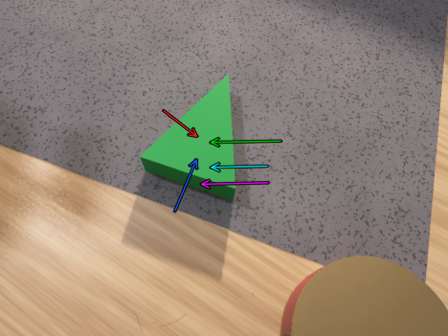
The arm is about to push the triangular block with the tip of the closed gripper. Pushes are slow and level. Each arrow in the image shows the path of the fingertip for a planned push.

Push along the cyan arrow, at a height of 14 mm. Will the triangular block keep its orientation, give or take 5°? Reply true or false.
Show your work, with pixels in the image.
The push goes from (267, 166) to (211, 167).
In the image, it goes mostly left.
The center of mass is at (202, 143).
The push's line passes below the center of mass.
Pushing left, below the center of mass, turns it clockwise.
Answer: false
